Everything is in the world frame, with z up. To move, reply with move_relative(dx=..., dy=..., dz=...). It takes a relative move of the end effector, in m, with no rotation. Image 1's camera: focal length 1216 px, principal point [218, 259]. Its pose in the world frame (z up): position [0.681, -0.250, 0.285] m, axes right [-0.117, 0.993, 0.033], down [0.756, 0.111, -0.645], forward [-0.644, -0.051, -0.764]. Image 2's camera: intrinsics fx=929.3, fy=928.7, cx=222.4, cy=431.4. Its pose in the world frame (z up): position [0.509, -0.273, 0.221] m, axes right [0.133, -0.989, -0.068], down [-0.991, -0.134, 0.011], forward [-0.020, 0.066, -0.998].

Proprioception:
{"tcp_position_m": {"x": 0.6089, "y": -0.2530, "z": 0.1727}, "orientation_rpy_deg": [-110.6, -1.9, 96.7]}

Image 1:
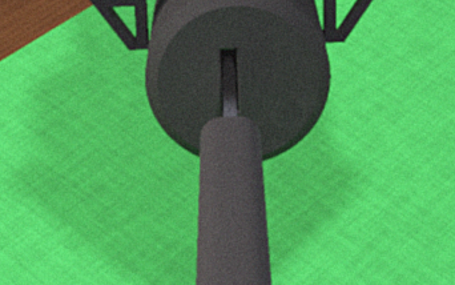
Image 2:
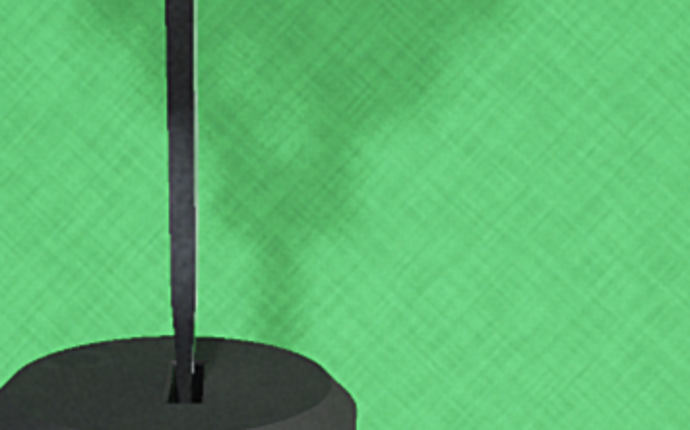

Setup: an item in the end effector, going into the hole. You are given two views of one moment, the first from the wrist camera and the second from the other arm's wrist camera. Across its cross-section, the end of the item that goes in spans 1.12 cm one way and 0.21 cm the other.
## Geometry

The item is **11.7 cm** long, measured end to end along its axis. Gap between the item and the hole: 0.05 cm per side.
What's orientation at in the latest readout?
[-110.6, -1.9, 96.7]

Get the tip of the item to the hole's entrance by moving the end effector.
move_relative(dx=-0.0009, dy=-0.0001, dz=-0.0003)

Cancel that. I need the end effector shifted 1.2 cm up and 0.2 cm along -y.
move_relative(dx=0.0000, dy=-0.0020, dz=0.0120)
